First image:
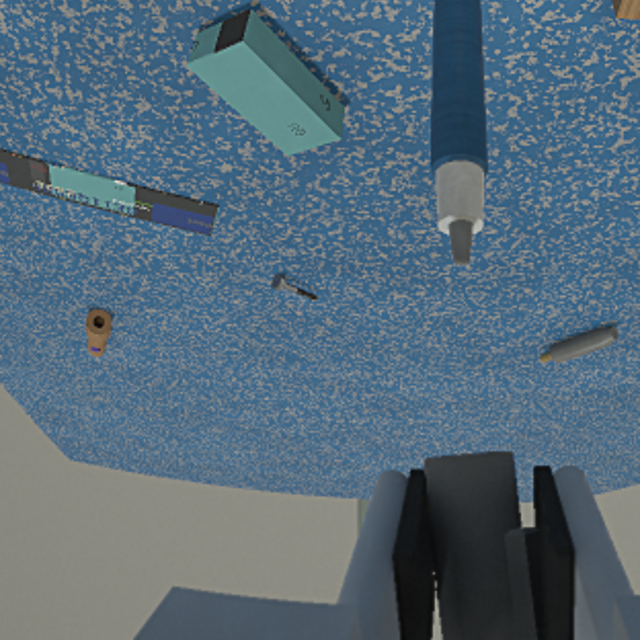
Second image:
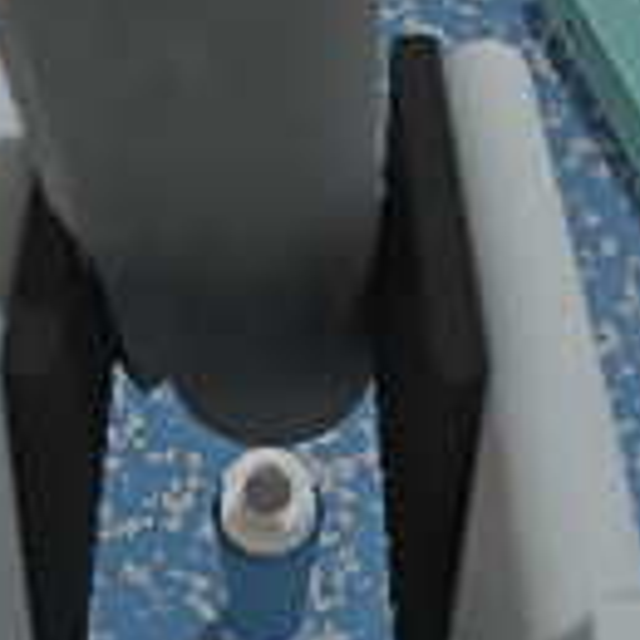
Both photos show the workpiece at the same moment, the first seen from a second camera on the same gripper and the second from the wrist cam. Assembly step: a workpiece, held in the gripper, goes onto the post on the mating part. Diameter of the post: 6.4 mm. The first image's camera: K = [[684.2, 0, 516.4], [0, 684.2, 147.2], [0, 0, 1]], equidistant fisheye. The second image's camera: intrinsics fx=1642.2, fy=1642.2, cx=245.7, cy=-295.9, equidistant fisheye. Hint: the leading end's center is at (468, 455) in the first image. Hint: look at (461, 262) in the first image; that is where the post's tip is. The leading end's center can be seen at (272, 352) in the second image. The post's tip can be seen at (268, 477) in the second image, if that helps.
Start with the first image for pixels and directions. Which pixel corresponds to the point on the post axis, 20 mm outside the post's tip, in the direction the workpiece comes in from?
(467, 422)
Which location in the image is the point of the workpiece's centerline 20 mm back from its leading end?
(487, 625)
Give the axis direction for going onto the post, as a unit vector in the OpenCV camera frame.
[-0.06, -0.82, 0.57]
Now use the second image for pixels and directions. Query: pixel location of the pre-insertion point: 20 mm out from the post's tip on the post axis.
(269, 407)
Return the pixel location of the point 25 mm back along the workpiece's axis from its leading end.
(236, 95)
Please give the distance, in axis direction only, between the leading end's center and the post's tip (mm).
23 mm
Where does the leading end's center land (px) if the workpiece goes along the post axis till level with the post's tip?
(270, 445)
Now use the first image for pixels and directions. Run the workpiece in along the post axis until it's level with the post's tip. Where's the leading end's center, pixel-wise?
(461, 269)
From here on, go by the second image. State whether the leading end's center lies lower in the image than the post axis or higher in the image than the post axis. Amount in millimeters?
Higher, 2 mm
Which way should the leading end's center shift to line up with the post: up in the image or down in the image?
Down
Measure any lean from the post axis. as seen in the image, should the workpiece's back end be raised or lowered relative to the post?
it should be lowered.
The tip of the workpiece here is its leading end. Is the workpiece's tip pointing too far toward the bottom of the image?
Yes
